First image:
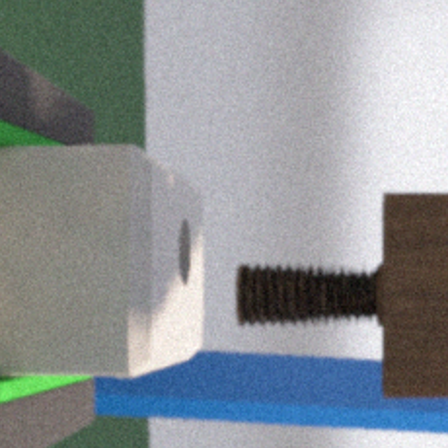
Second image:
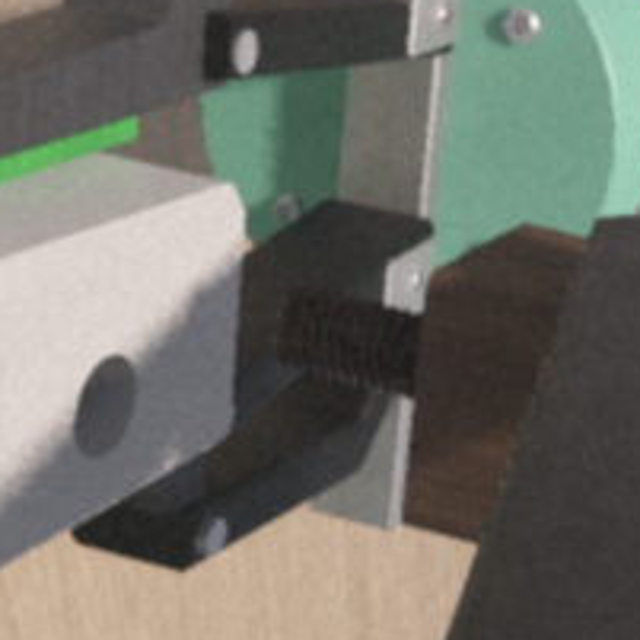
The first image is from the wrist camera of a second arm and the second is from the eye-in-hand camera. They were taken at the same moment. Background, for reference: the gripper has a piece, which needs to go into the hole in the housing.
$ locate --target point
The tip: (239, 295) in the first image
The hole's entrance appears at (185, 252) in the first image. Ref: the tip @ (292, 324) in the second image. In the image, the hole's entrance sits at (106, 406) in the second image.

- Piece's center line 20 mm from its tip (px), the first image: (404, 295)
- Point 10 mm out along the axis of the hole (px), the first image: (258, 252)
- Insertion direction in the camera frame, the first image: [-1.00, 0.00, 0.10]
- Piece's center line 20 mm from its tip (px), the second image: (494, 376)
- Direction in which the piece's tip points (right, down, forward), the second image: [-0.94, -0.24, 0.25]
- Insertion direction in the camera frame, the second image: [-0.94, -0.24, 0.25]
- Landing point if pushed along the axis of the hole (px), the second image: (202, 301)
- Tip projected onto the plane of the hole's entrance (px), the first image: (163, 294)

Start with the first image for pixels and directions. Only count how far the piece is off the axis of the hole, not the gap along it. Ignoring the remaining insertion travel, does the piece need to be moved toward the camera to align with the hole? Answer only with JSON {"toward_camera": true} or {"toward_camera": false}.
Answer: {"toward_camera": false}

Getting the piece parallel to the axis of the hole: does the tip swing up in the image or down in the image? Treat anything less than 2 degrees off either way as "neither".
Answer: neither

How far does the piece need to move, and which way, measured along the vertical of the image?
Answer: 5 mm toward the top

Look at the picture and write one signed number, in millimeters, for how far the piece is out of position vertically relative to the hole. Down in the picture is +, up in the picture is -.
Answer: +5 mm

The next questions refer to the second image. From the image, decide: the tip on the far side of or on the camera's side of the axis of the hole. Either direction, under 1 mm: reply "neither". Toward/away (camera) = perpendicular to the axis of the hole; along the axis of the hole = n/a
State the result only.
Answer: Far side

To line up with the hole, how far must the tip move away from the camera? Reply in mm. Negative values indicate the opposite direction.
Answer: -12
